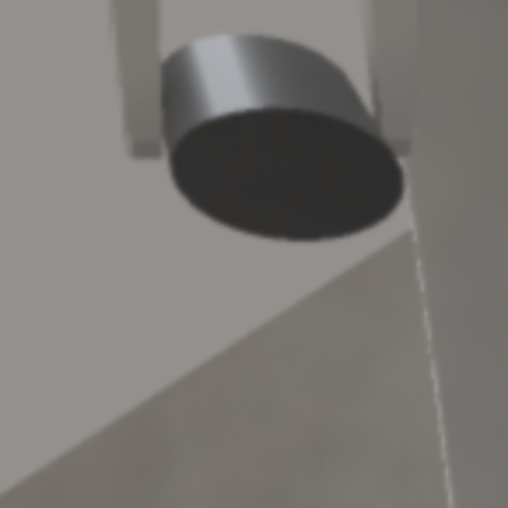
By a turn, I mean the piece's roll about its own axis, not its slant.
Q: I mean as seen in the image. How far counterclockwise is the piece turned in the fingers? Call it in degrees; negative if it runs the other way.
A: -8
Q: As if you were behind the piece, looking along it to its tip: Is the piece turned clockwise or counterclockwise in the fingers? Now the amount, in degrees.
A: counterclockwise, 8 degrees
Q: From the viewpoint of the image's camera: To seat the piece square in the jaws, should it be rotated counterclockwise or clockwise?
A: counterclockwise
